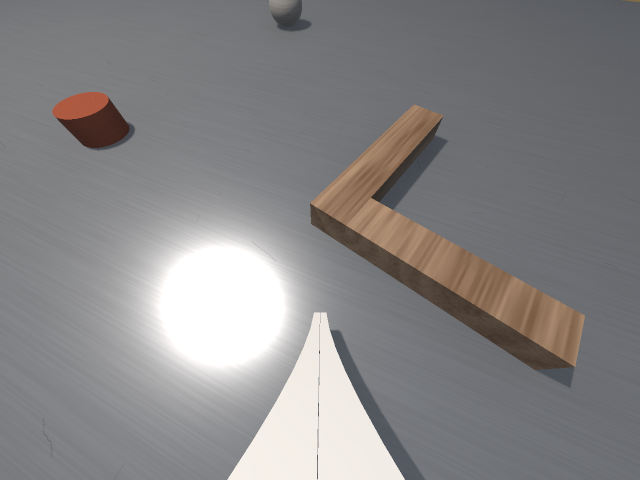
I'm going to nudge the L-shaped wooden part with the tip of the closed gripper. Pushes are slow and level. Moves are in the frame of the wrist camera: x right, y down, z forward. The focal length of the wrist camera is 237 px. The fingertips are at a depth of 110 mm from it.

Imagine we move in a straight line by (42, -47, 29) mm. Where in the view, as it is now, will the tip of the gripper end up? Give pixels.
(392, 223)

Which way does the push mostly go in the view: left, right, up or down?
up

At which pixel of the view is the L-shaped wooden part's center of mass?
(406, 206)

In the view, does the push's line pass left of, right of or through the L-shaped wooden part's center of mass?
Through it

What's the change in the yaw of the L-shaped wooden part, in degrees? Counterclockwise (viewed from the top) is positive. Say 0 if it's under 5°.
0

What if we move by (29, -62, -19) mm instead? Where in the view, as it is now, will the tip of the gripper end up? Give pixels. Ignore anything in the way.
(394, 176)

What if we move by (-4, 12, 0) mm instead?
(310, 346)

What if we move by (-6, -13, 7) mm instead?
(307, 289)

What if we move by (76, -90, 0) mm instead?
(484, 126)
